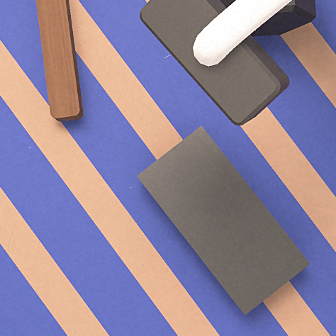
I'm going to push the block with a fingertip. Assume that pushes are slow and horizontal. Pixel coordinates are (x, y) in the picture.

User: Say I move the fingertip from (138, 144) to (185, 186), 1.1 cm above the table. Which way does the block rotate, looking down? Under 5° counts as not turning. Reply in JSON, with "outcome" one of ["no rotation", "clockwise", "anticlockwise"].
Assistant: {"outcome": "no rotation"}
